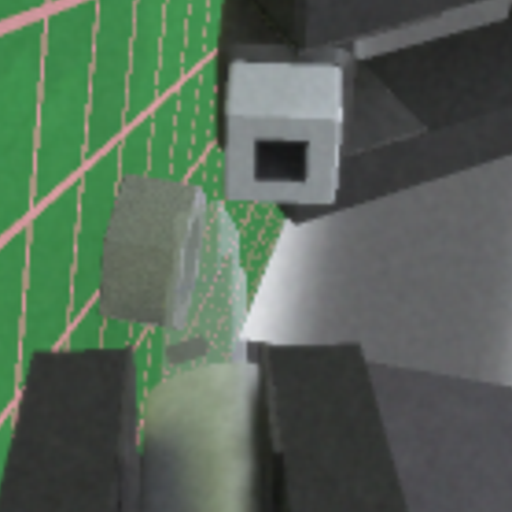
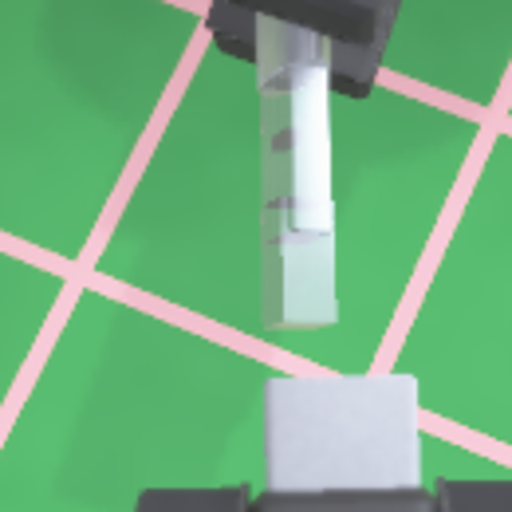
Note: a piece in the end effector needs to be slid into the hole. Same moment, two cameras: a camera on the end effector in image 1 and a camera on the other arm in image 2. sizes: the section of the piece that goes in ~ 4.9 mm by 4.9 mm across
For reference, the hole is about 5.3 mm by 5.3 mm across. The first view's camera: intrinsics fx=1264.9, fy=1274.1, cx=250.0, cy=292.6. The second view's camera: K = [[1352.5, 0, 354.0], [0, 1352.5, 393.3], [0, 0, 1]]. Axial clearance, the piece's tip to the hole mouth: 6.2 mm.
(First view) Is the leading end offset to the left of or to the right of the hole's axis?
Left

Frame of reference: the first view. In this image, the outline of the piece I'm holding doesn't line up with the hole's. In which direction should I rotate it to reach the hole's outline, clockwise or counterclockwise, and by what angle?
Clockwise, 25.1°.

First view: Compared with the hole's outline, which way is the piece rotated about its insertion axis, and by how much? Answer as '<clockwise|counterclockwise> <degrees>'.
counterclockwise 25.1

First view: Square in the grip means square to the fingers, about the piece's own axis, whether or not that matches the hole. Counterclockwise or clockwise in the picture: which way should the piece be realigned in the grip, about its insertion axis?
clockwise

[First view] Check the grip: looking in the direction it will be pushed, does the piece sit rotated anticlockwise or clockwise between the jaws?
It sits rotated anticlockwise between the jaws.

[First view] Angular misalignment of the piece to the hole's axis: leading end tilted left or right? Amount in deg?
3.0 deg left

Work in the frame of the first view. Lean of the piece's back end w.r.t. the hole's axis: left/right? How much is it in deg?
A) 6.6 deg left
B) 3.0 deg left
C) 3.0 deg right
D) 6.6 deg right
C

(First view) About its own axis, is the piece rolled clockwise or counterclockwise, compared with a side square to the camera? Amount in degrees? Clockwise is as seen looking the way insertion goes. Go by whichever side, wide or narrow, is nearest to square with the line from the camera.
26.8 deg counterclockwise

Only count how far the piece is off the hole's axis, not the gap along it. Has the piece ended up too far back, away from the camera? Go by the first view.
Yes

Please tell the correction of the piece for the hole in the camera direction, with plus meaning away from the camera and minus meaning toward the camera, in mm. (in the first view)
-4 mm
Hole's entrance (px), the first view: (280, 161)
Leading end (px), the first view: (208, 223)
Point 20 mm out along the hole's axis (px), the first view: (274, 298)
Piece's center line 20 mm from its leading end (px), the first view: (204, 370)
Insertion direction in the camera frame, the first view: [0.05, -0.70, 0.71]
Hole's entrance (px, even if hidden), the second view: (340, 384)
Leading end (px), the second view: (299, 325)
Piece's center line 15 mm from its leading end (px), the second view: (295, 155)
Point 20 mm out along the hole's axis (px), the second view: (333, 146)
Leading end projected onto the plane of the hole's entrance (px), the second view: (300, 395)
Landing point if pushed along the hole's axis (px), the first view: (212, 184)
